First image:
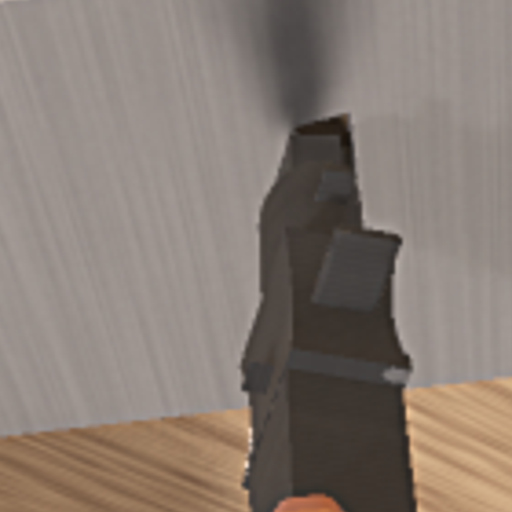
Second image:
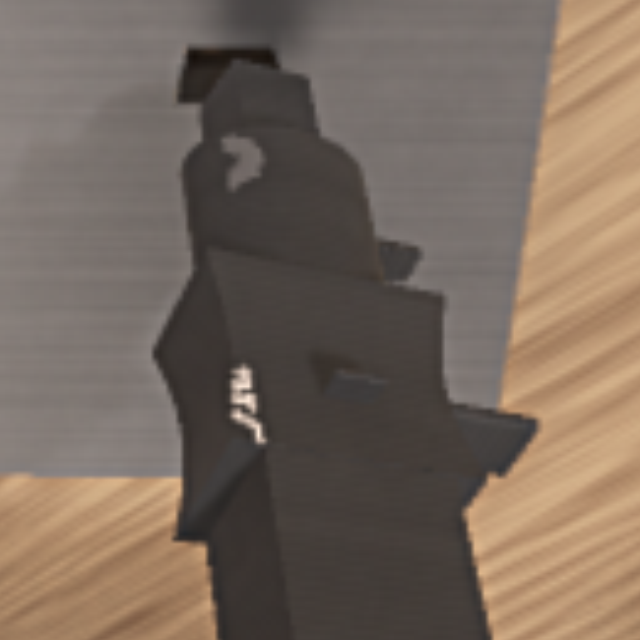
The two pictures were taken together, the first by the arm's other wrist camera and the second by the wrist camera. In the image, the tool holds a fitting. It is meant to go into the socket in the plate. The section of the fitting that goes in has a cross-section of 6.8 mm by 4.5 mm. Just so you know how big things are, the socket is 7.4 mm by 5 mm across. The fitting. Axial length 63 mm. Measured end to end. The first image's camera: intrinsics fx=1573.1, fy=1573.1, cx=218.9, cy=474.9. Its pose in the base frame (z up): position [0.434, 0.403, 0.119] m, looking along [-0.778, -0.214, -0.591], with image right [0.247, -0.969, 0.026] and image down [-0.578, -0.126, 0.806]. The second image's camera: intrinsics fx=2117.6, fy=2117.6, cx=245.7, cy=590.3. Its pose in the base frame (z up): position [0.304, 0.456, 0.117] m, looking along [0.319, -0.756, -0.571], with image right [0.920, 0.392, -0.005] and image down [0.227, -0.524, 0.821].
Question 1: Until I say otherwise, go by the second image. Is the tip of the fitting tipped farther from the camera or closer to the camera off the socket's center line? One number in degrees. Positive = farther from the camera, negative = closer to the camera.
0.4
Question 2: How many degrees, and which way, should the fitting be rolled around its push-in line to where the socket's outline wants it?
21.7° counterclockwise.
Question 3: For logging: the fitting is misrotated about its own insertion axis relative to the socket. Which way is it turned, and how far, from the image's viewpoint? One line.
clockwise 21.7 degrees
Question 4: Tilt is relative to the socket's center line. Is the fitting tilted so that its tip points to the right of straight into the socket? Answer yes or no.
no
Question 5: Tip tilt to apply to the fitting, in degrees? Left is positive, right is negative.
-6.7°
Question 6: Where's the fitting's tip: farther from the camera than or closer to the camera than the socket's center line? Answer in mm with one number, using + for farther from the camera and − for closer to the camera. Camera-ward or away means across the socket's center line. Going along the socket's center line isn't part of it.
-1.8
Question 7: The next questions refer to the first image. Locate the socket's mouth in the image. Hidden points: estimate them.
(324, 148)
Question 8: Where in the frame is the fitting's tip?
(305, 160)
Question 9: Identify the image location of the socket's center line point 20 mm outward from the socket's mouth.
(340, 308)
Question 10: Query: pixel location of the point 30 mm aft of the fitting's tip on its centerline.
(321, 389)
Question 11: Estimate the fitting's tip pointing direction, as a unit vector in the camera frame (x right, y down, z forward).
[0.00, -0.73, 0.68]
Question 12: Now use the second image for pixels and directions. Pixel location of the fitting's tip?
(258, 91)
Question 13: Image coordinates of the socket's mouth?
(230, 78)
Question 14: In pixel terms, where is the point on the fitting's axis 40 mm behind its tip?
(343, 590)
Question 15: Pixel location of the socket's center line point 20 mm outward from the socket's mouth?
(227, 300)
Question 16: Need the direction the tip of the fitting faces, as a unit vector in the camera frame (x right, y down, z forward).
[-0.11, -0.81, 0.57]
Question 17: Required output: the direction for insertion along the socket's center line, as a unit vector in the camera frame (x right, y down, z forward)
[0.00, -0.82, 0.57]
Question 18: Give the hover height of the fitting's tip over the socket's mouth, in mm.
3.3 mm
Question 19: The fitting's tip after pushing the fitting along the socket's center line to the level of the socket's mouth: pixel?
(258, 57)
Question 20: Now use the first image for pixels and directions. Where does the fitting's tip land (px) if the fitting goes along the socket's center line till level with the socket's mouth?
(303, 136)
